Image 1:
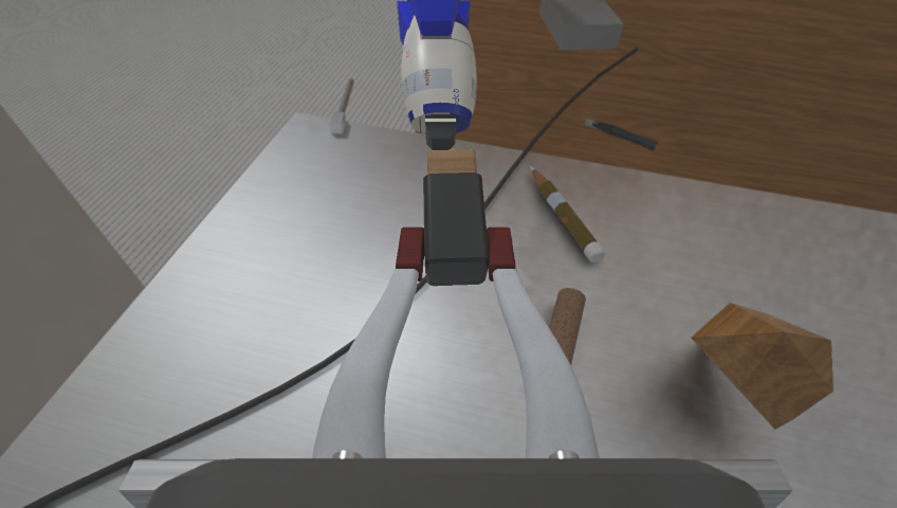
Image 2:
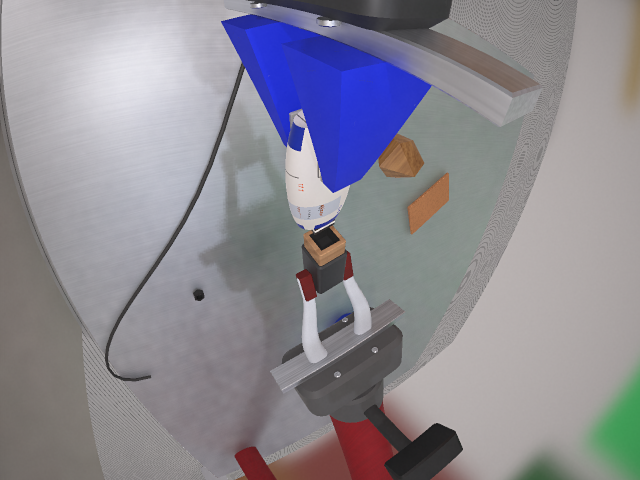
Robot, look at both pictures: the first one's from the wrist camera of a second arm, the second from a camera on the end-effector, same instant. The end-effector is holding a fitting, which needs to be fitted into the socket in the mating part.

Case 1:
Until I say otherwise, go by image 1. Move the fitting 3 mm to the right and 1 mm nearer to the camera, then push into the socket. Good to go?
No. Swing the fitting's back end 3 degrees further from the camera, pivoting on its tip. Then make that move, and push it straight in.
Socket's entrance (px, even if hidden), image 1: [450, 164]
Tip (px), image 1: [441, 144]
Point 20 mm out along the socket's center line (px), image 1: [448, 120]
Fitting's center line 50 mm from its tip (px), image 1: [438, 43]
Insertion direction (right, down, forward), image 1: [0.05, 0.89, -0.46]
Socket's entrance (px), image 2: [324, 237]
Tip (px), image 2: [317, 226]
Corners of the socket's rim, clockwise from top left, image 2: [308, 235], [327, 225], [340, 240], [321, 250]
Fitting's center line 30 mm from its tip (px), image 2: [320, 183]
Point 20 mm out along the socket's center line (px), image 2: [325, 211]
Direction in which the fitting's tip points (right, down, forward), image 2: [-0.04, 0.54, 0.84]
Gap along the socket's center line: 10 mm
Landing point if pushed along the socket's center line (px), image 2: [317, 238]
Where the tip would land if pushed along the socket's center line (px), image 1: [441, 166]
